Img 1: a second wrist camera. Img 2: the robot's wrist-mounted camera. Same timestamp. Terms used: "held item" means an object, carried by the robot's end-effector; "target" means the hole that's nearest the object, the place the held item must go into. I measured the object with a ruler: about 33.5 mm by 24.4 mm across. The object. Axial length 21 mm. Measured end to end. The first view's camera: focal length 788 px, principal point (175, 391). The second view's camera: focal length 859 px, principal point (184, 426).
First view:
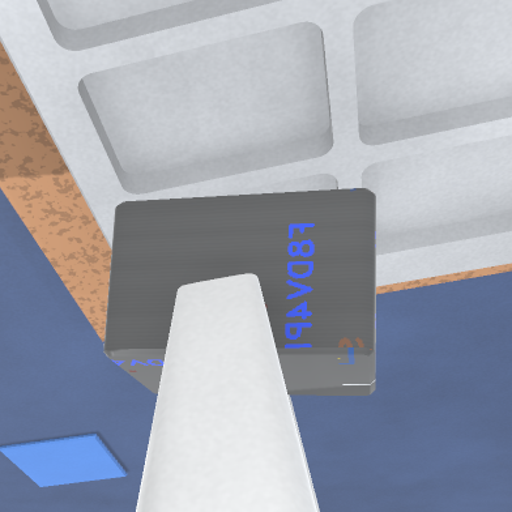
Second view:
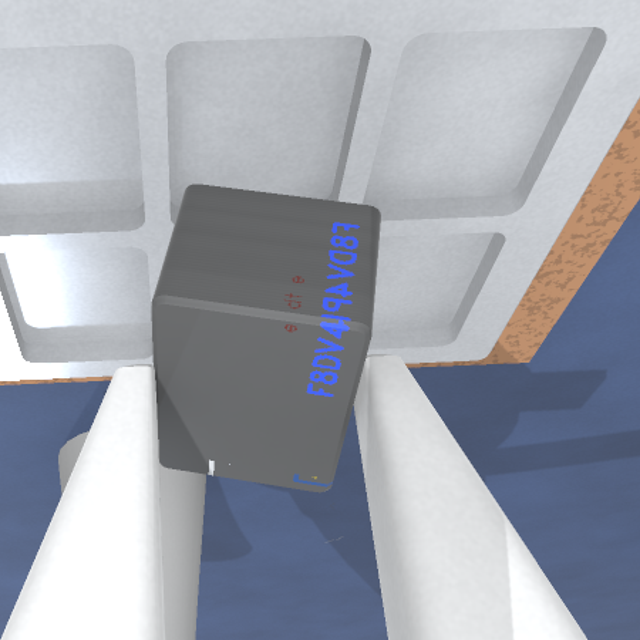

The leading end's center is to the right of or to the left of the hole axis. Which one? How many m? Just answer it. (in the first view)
Right, 0.0042 m
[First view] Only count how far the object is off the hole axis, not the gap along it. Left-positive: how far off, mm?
-4.2 mm
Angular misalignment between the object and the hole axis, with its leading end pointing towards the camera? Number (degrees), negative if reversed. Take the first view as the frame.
+14
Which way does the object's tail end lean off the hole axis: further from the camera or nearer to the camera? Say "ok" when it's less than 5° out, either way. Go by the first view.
Further
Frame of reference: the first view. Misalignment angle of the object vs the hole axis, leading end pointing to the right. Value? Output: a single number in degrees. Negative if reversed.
+8
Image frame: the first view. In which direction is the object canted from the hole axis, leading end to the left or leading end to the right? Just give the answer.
Right
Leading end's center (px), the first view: (252, 231)
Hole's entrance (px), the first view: (212, 118)
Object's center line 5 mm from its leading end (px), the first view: (251, 265)
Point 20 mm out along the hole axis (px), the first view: (221, 220)
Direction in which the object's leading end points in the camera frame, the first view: [0.06, -0.98, 0.20]
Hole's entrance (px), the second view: (260, 144)
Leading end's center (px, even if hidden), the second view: (271, 290)
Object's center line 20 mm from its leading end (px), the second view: (250, 402)
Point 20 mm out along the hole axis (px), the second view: (272, 254)
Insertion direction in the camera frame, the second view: [-0.05, -0.89, 0.46]
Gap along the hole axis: 0.0229 m
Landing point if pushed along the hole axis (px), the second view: (257, 165)
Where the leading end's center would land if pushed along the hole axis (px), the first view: (239, 112)
